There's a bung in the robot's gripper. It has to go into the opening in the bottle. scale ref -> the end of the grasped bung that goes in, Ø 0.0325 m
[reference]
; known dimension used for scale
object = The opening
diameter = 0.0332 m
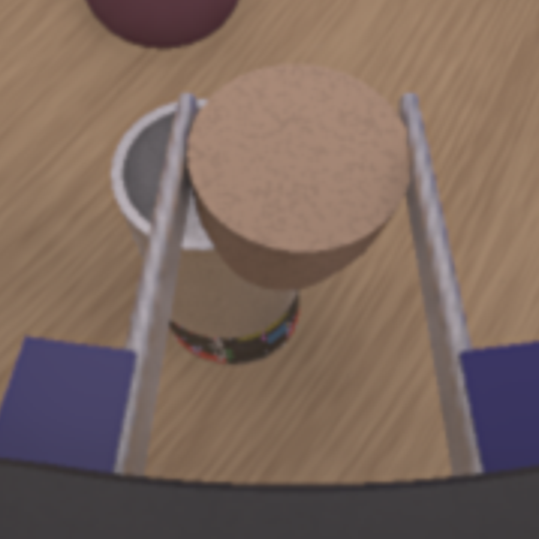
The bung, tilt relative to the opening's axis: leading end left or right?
left
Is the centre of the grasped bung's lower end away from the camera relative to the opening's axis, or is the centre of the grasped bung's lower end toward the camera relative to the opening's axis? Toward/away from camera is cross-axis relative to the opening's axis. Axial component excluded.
toward
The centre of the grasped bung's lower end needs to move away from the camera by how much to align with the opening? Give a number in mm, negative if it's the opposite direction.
21.0
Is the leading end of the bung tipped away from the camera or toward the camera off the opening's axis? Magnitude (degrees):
away, 1.1°
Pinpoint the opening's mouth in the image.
[201, 171]
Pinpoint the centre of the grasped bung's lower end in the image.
[283, 230]
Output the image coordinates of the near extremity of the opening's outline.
[208, 239]
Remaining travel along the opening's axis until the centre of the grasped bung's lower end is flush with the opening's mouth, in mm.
12.4 mm
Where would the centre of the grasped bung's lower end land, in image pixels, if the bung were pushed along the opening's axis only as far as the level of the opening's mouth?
[284, 250]
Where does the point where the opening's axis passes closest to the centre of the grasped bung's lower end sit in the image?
[195, 146]
